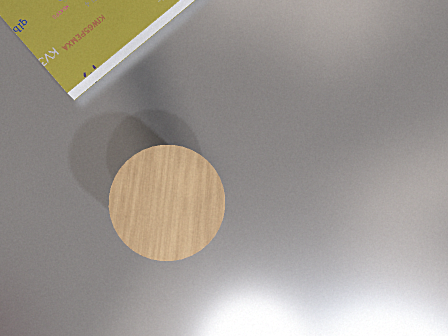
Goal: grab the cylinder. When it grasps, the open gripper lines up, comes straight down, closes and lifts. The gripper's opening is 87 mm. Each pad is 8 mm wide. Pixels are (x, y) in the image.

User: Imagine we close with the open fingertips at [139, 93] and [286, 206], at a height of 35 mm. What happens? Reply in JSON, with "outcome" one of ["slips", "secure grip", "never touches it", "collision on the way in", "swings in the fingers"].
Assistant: {"outcome": "never touches it"}
